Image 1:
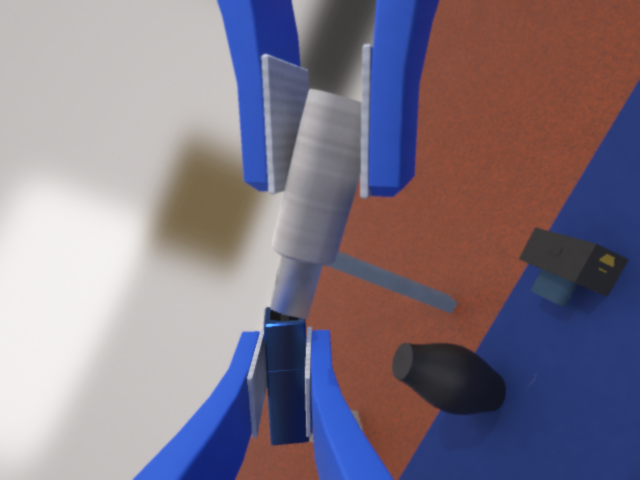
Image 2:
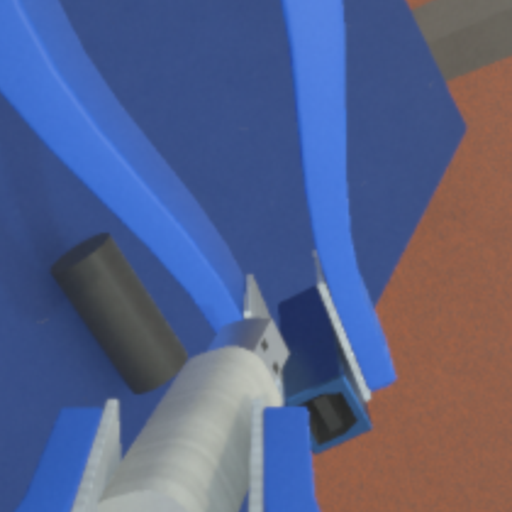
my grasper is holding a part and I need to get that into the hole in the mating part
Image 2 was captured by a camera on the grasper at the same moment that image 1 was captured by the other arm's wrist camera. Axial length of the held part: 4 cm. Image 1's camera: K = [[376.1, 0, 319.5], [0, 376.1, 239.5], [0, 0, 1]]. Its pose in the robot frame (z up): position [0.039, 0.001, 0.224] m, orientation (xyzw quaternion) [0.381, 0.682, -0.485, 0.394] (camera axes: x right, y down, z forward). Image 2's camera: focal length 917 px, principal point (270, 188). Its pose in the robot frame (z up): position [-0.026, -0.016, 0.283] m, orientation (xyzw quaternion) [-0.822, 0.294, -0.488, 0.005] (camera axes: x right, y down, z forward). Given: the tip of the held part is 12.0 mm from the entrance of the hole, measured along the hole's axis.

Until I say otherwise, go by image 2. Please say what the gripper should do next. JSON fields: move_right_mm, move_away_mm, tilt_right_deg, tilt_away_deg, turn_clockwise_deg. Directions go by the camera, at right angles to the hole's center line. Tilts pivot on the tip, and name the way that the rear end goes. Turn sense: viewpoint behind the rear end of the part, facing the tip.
{"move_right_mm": 9.5, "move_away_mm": 20.2, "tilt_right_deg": 16, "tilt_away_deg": -2, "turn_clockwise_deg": -1}
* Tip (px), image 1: (288, 306)
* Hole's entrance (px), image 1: (284, 314)
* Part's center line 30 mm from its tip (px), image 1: (327, 158)
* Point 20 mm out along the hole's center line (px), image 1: (281, 240)
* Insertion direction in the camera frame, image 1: [0.02, 0.97, 0.24]
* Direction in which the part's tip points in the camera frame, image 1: [-0.26, 0.92, 0.29]
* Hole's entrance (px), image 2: (328, 416)
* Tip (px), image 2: (257, 342)
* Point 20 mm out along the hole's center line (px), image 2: (340, 496)
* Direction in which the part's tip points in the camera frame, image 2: [0.26, -0.35, 0.90]
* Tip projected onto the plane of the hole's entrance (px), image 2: (257, 304)
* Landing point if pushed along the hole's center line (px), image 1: (290, 360)
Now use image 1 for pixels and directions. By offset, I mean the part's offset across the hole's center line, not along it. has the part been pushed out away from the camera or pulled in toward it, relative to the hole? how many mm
pulled in toward the camera, 22.3 mm
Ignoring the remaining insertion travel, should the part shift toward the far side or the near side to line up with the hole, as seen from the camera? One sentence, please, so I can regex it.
It should shift toward the far side.
